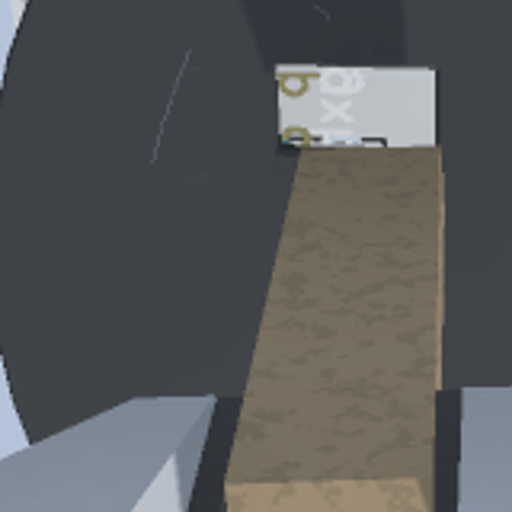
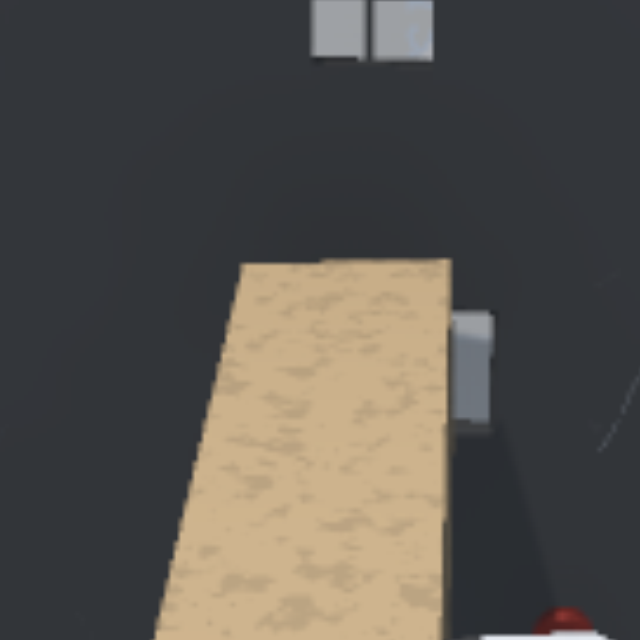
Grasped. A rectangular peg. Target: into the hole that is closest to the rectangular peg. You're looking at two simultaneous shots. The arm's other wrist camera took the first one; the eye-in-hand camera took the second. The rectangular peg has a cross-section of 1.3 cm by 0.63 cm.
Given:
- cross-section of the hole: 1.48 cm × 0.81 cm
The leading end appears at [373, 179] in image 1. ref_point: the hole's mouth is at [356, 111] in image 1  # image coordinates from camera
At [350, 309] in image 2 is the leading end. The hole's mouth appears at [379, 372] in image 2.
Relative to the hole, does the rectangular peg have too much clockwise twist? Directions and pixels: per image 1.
No.
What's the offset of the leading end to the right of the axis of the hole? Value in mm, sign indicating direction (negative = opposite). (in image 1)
2.4
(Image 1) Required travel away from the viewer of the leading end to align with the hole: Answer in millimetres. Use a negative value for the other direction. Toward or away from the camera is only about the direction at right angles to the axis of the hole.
-5.2
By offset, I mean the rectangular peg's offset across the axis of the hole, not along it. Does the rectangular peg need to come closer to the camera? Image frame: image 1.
Yes.
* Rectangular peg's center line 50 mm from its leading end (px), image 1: [342, 447]
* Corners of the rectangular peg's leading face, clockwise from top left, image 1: [301, 148], [441, 145], [444, 209], [307, 212]
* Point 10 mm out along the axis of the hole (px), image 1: [350, 148]
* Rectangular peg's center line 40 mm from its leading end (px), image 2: [315, 598]
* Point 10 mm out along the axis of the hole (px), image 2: [373, 433]
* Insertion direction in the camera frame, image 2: [-0.08, -0.54, 0.84]
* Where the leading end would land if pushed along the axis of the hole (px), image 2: [352, 292]
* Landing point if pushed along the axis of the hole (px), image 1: [375, 167]
